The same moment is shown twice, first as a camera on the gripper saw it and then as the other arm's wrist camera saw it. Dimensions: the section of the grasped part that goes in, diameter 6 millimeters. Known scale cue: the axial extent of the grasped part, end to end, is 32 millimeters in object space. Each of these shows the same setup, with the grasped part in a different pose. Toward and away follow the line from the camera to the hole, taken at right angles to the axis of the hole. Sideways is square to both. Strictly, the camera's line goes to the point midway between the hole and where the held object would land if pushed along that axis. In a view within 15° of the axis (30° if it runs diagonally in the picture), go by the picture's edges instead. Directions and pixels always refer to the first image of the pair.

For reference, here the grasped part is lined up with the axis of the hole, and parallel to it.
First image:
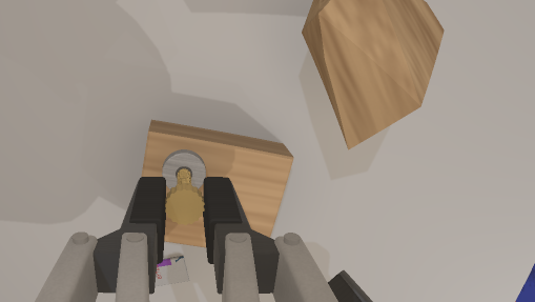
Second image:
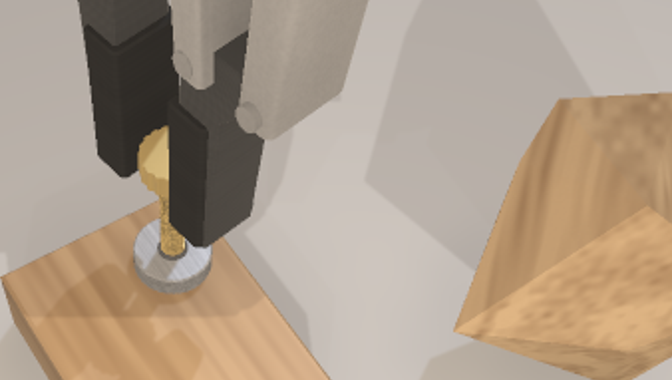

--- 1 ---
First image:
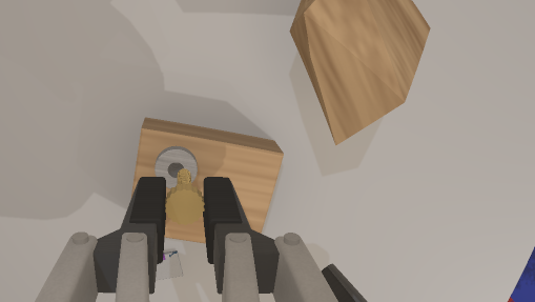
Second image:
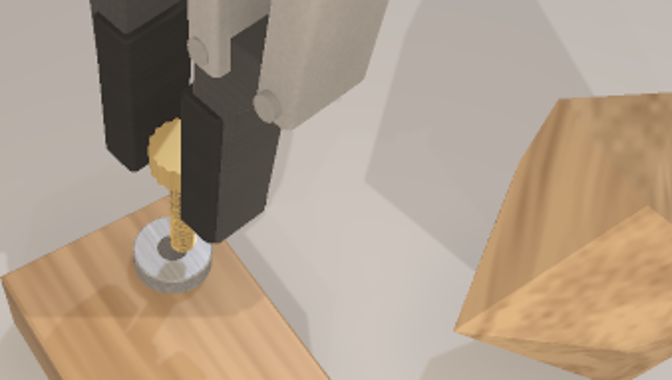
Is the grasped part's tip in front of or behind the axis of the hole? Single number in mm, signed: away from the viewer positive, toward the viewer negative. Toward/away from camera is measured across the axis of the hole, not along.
0
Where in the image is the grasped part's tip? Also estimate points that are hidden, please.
(184, 174)
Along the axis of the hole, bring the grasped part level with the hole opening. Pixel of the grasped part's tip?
(183, 170)

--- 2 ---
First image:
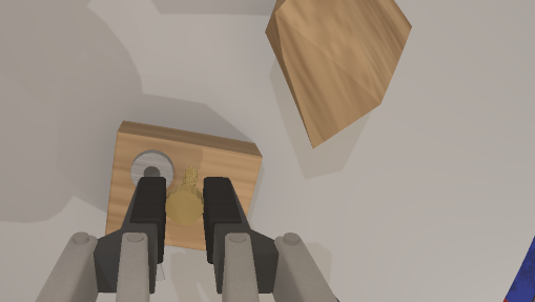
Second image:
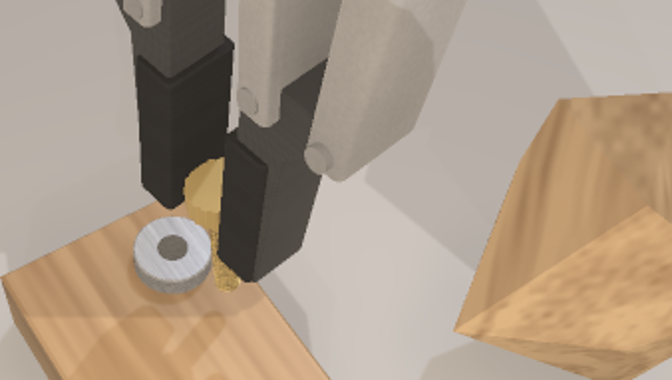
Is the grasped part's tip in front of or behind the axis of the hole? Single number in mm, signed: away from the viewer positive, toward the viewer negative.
-3
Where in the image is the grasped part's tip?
(191, 172)
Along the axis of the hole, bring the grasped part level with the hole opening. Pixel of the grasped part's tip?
(191, 170)

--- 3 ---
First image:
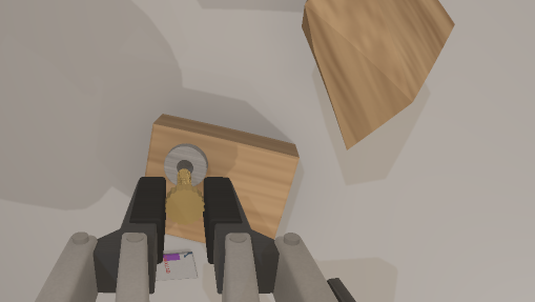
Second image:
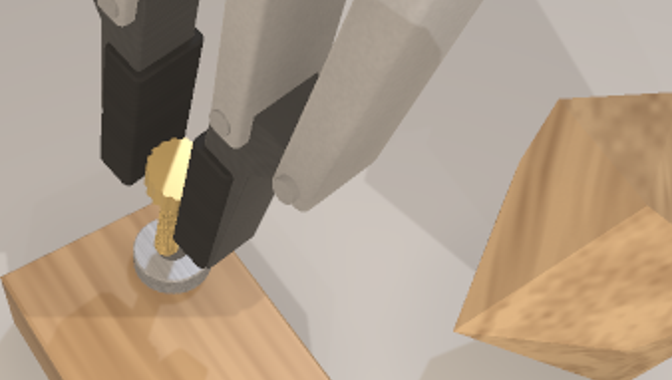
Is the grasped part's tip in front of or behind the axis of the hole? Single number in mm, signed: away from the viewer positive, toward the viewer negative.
2
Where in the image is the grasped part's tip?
(184, 174)
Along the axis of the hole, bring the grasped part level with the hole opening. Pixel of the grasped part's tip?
(185, 172)

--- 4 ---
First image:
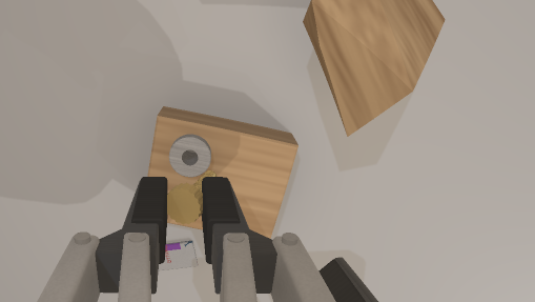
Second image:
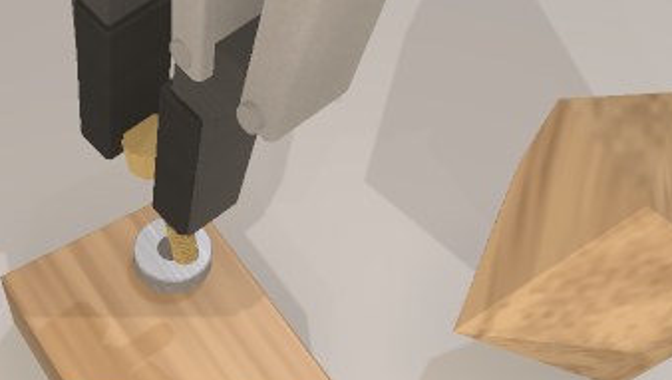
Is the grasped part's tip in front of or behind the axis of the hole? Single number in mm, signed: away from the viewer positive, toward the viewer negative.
3
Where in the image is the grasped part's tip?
(210, 176)
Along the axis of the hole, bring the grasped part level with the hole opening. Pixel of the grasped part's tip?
(211, 167)

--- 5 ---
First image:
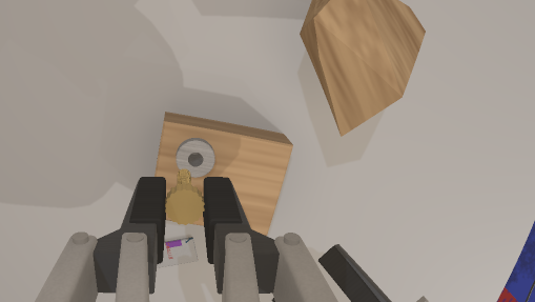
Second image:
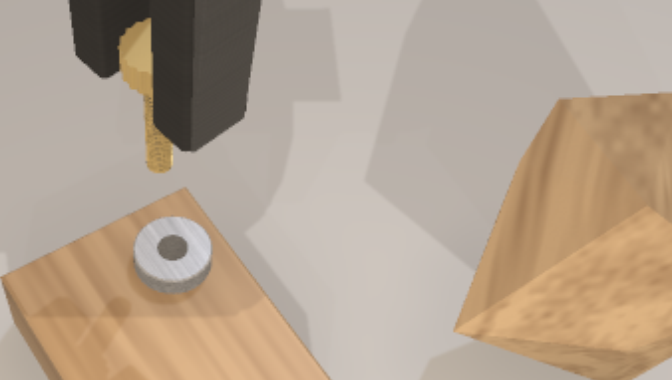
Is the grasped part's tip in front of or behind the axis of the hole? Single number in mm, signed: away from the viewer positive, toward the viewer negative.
-2
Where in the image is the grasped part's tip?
(184, 174)
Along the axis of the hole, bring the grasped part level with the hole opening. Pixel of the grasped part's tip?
(183, 157)
